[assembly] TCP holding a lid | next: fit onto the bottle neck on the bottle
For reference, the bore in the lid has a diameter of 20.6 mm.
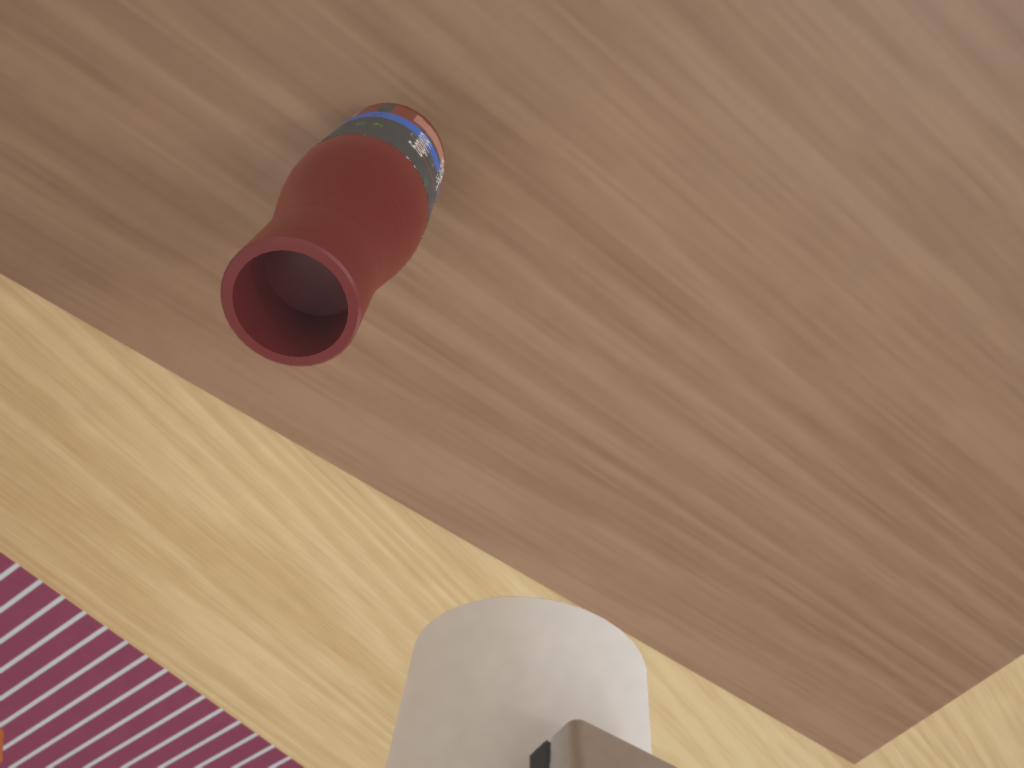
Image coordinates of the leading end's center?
(528, 670)
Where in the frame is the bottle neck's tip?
(290, 305)
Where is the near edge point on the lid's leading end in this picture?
(563, 600)
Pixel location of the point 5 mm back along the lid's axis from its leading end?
(524, 717)
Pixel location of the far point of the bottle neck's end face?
(281, 365)
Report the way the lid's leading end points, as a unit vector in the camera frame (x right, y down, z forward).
[0.10, -0.57, 0.82]
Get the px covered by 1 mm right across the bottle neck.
7.2
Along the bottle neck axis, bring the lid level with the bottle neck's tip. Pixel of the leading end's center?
(519, 431)
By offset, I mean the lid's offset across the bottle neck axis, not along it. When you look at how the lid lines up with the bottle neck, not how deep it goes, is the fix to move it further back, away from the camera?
No
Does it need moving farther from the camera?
No.
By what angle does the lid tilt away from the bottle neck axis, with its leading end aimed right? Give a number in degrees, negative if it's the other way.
4
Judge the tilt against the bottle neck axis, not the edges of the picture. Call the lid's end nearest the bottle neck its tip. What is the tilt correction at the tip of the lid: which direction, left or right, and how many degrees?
Left, 4°
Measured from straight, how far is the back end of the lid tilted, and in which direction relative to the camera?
8°, away from the camera
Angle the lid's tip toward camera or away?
away
